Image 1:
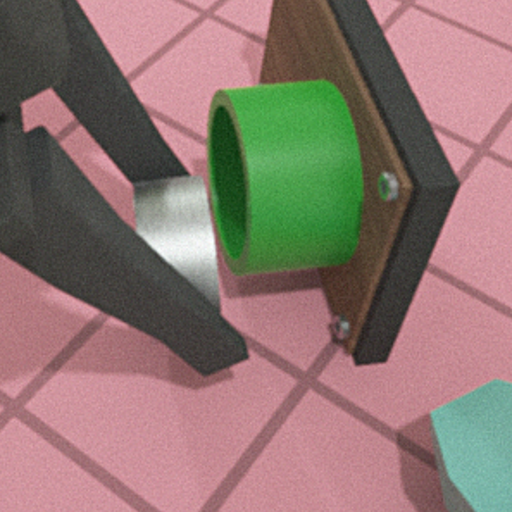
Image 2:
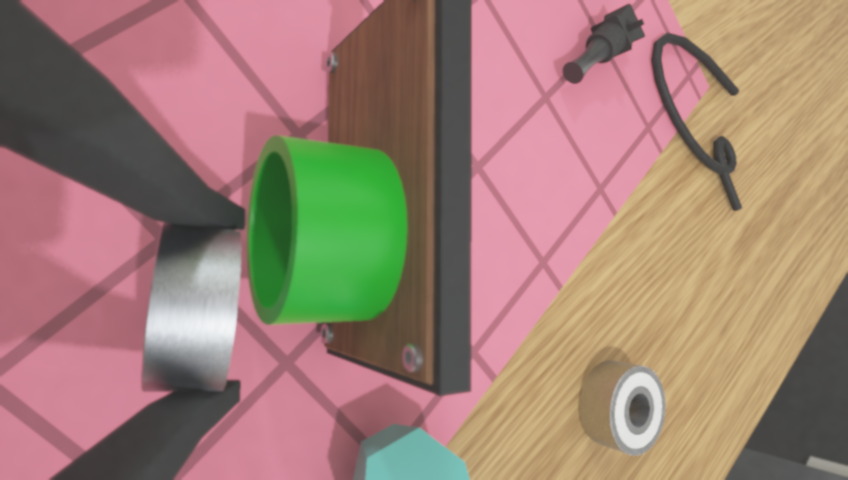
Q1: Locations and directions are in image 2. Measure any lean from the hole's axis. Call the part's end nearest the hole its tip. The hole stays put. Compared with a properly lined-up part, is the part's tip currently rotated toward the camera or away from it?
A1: The tip is rotated 7.4° toward the camera.
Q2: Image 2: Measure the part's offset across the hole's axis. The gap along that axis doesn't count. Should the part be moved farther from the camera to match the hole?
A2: No
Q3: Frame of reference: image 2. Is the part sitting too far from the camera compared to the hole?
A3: Yes
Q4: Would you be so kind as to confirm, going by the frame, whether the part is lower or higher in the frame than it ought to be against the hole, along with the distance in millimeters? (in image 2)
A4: Lower, 20.6 mm
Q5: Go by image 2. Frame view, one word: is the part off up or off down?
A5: down
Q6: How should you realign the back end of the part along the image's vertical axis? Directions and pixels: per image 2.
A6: Tilt it down
